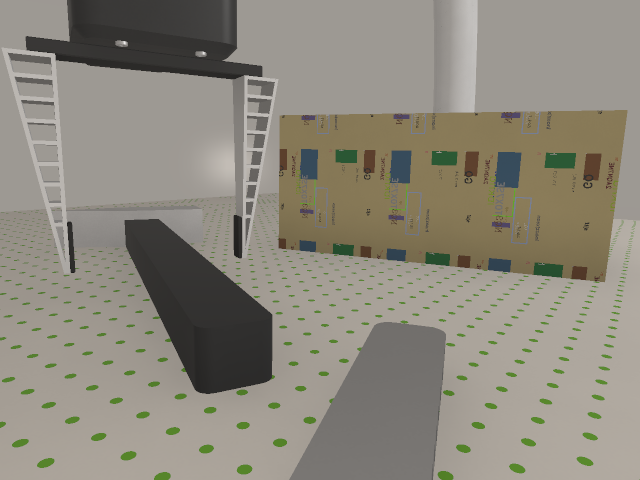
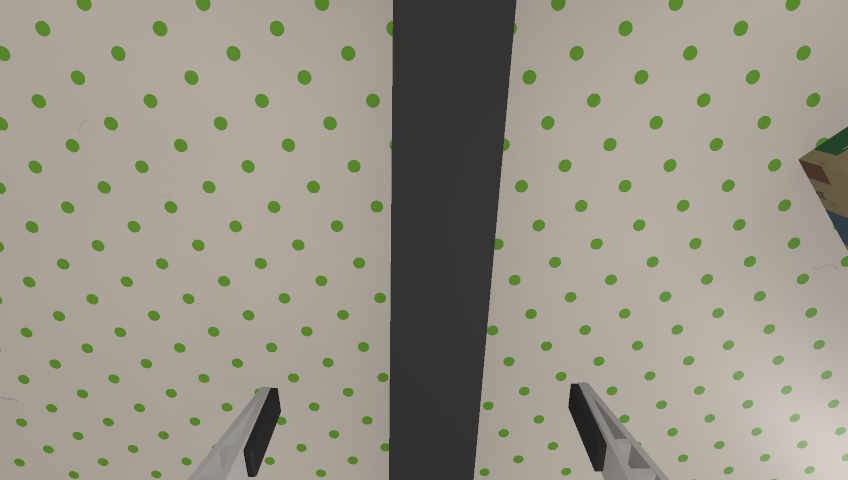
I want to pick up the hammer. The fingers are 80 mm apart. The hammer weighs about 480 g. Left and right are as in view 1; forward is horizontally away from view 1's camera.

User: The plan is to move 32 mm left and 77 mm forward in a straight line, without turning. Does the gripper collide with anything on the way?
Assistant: No
